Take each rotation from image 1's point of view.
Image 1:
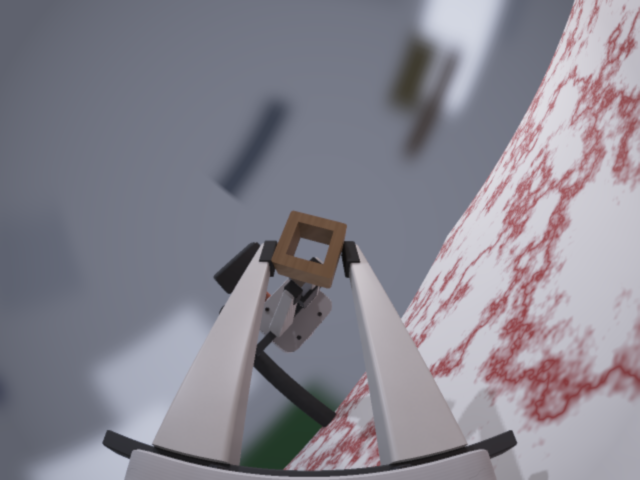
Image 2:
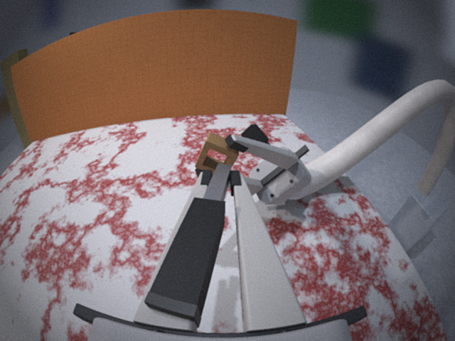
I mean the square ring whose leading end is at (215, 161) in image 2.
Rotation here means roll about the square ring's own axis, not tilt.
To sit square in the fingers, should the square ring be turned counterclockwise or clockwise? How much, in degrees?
Counterclockwise, 17°
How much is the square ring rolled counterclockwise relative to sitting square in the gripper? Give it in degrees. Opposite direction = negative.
-17
